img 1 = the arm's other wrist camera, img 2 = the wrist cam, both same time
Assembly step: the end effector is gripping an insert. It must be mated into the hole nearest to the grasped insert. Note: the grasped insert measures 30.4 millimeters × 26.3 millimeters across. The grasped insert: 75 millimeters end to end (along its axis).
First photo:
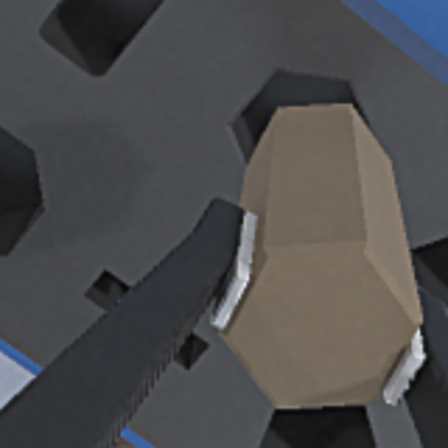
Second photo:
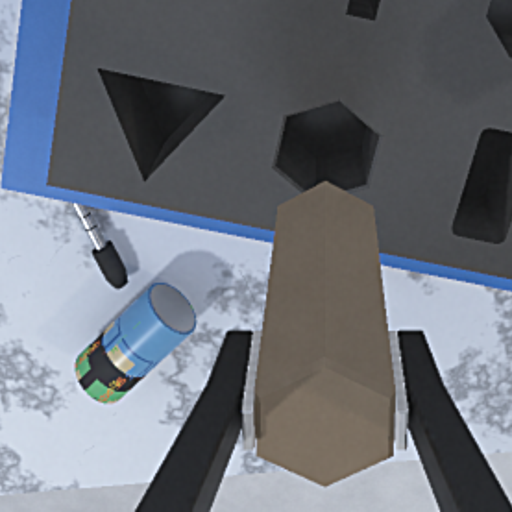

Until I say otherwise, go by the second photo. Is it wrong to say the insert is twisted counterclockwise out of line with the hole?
No
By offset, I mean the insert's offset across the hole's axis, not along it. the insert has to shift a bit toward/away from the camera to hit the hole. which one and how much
toward, 7 mm
